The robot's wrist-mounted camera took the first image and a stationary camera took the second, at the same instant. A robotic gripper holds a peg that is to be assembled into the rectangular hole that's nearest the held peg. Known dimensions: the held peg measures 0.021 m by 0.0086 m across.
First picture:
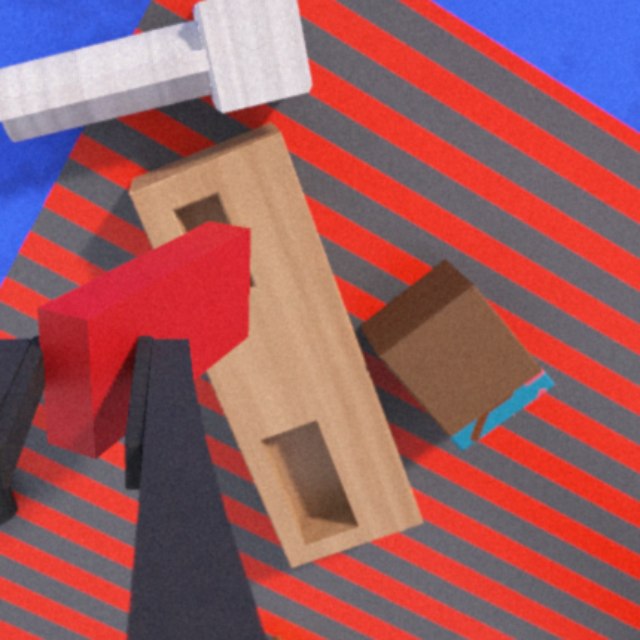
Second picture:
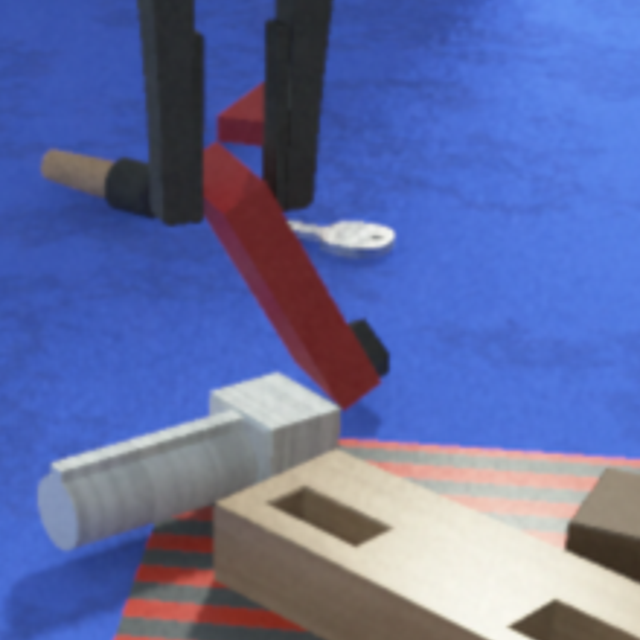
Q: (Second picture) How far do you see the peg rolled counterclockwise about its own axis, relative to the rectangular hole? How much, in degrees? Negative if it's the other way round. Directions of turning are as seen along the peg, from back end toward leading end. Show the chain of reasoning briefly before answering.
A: Across its leading end, its midline runs from (318, 386) to (356, 358)
Matched to the rectangular hole, that would run from (323, 389) to (350, 355)
So it's rolled about 22° clockwise
Answer: -22
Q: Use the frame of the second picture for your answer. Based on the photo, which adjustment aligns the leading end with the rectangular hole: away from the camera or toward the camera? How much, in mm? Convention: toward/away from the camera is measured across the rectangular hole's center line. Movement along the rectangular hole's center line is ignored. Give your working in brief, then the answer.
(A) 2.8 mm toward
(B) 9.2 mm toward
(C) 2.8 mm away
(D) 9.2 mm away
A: The second picture: leading end at (337, 372), rectangular hole at (329, 515)
The first picture: leading end at (228, 279), rectangular hole at (214, 249)
Let g be the gap along the axis, d the offset away from the second picture's camera, and s the offset to the right in the second picture
s ≈ 0.2 mm
In the second picture it looks 26.2 mm out along the axis: 0.88 g + 0.48 d = 26.2
In the first picture it looks 5.8 mm out along the axis: 0.28 g - 0.78 d + 0.56 s = 5.8
Solving: g = 28.2 mm, d = 2.8 mm
Answer: A
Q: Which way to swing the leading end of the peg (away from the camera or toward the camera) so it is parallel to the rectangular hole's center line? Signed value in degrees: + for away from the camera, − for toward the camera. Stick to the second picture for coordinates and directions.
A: -18
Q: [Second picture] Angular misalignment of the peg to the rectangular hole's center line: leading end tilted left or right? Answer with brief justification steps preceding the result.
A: Leading end at (337, 372)
30 mm back along its center line: (265, 252)
If it were straight, that would be at (345, 214)
The difference has a component of 77.6 px left
At about 5.77 px/mm, that's 77.6 / 5.77 = 13.4 mm
Its back end leans asin(13.4 / 30) = 27° that way, so its leading end points right
Answer: right
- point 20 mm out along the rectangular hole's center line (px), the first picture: (219, 278)
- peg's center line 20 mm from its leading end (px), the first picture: (171, 316)
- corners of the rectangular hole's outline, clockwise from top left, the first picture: (173, 211), (217, 194), (254, 287), (212, 303)
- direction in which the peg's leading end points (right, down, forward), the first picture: [0.52, -0.31, 0.80]
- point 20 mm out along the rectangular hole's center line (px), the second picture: (334, 419)
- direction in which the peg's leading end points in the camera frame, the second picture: [0.47, 0.63, 0.62]
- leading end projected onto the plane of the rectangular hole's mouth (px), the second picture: (330, 508)
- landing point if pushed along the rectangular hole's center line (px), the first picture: (220, 239)
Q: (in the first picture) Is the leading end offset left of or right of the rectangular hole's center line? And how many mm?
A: 1.8 mm right
